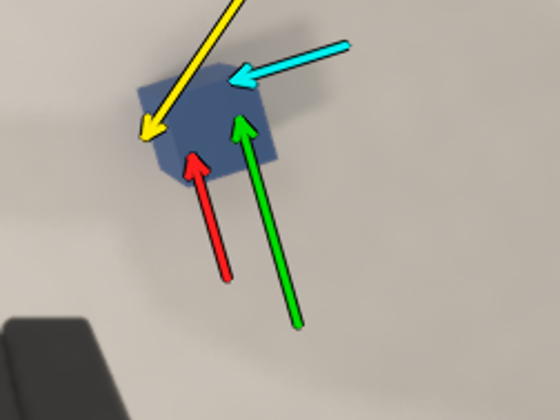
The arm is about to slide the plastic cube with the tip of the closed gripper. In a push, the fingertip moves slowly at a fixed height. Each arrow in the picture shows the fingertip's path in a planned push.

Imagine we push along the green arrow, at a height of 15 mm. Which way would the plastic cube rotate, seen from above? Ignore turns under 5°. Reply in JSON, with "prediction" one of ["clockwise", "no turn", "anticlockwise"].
{"prediction": "anticlockwise"}
